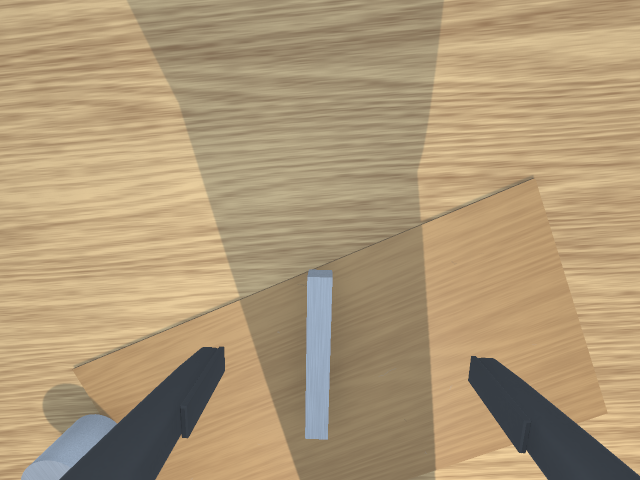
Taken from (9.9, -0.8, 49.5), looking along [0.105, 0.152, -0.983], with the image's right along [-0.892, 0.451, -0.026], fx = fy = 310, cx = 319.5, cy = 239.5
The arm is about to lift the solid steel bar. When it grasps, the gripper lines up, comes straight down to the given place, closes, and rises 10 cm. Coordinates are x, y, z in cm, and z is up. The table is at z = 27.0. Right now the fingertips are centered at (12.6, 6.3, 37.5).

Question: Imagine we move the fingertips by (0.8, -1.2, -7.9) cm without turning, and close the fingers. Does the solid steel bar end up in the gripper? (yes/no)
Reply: no
